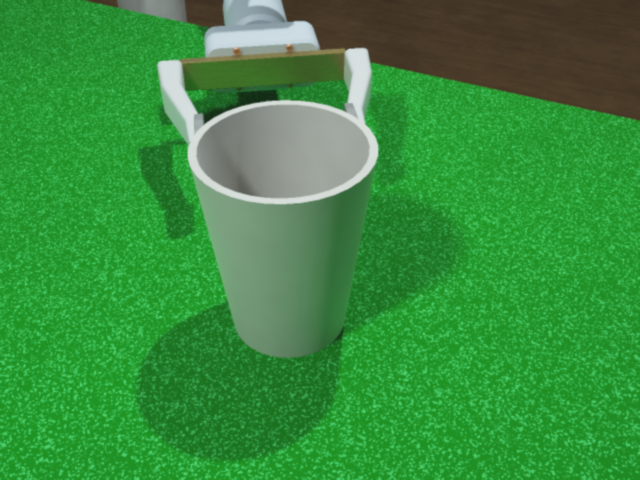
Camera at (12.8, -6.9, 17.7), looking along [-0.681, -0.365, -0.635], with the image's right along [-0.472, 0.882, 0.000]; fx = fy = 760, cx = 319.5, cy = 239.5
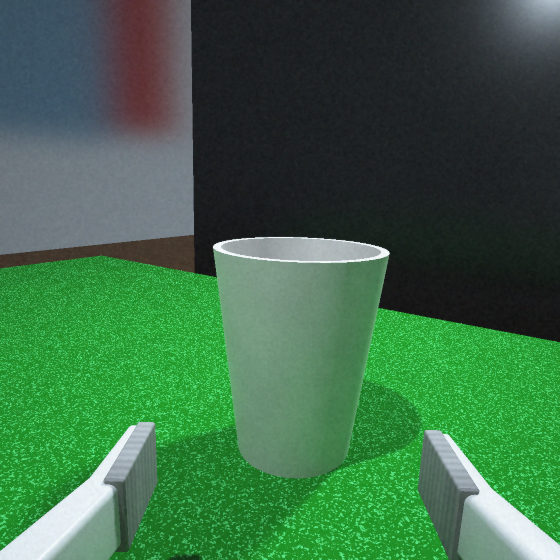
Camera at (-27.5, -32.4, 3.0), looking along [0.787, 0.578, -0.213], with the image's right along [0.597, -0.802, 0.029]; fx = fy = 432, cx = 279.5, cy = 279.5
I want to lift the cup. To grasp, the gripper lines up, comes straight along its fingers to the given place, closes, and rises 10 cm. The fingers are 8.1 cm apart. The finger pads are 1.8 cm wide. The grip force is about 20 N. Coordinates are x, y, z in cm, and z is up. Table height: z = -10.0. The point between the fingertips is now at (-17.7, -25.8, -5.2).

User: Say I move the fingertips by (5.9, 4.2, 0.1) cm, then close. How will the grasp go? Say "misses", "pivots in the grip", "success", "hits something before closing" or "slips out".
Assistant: success
